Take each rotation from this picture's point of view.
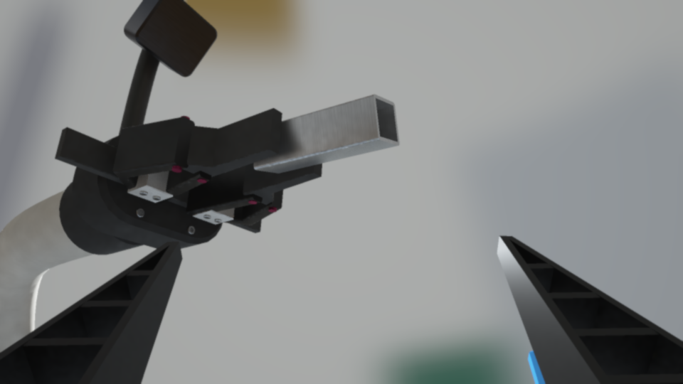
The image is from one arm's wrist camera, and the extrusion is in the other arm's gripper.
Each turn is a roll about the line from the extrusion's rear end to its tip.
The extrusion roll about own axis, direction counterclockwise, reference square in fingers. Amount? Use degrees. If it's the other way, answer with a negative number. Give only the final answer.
17
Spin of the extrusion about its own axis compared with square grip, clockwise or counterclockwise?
counterclockwise
